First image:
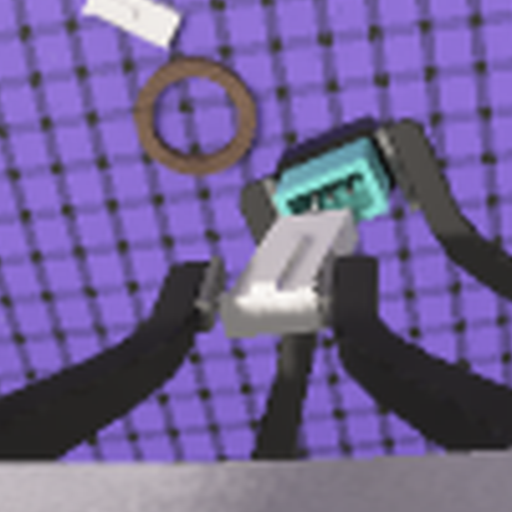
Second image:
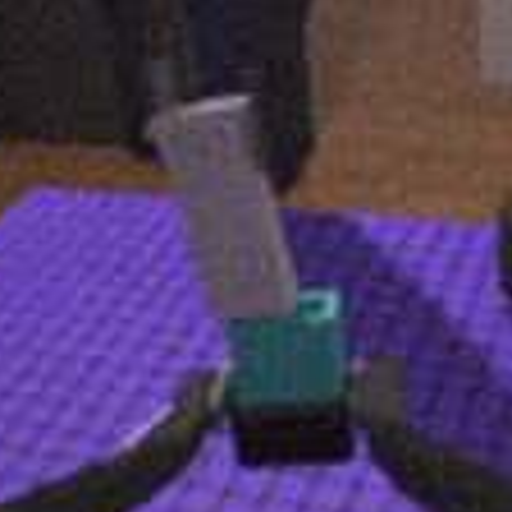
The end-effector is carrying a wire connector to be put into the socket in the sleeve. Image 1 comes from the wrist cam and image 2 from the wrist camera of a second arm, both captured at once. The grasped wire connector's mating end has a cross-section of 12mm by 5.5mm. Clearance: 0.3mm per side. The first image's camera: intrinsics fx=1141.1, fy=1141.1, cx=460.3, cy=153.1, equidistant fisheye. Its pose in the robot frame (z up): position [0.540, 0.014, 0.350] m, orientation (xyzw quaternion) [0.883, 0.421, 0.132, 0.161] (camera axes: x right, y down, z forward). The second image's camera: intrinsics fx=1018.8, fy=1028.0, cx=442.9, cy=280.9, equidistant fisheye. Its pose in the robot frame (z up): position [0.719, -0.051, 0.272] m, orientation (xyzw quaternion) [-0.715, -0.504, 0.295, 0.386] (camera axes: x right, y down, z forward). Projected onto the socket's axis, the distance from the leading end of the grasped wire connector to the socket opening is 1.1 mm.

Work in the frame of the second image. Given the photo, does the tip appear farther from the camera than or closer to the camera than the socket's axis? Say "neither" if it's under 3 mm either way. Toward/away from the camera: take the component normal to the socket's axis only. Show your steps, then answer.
The second image: tip at [256, 309], socket at [281, 307]
The first image: tip at [317, 228], socket at [330, 203]
Let g be the gap along the axis, d the offset away from the second image's camera, and s the offset to the right in the second image
s ≈ -3.6 mm
In the second image it looks 0.1 mm out along the axis: 0.91 g + 0.4 d + 0.01 s = 0.1
In the first image it looks 4.2 mm out along the axis: 0.31 g - 0.66 d - 0.68 s = 4.2
Solving: g = 1.1 mm, d = -2.1 mm
Final answer: neither
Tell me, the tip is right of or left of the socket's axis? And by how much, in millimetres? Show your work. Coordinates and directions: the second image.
Tip at [256, 309], socket at [281, 307]
Gap along the axis ≈ 1.1 mm
Pushed straight in, it lands at [257, 316]
Its miss has a component of 25.6 px left
Scale that way ≈ 7.04 px/mm
Offset = 25.6 / 7.04 = 3.6 mm
Final answer: Left, 3.6 mm
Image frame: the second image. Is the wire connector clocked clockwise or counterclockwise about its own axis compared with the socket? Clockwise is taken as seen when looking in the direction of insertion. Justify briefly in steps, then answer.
Across its tip, its midline runs from [218, 313] to [295, 305]
Matched to the socket, that would run from [215, 317] to [297, 301]
So it's rolled about 13° clockwise
Final answer: Clockwise
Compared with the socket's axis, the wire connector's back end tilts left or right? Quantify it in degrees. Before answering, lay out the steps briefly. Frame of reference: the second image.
Tip at [256, 309]
20 mm back along its center line: [217, 175]
If it were straight, that would be at [241, 171]
The difference has a component of 24.1 px left
At about 7.47 px/mm, that's 24.1 / 7.47 = 3.2 mm
Its back end leans asin(3.2 / 20) = 9° that way, so its tip points right
Final answer: Left, 9°
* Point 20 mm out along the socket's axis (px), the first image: [320, 247]
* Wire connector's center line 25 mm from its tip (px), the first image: [276, 300]
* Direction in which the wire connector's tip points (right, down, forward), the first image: [0.11, -0.32, 0.94]
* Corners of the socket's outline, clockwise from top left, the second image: [241, 301], [326, 297], [324, 314], [235, 318]
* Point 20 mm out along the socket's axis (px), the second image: [268, 172]
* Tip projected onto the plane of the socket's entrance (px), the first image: [318, 226]
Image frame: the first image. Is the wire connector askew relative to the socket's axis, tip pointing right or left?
Right
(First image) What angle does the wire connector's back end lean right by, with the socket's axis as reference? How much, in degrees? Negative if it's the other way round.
-7
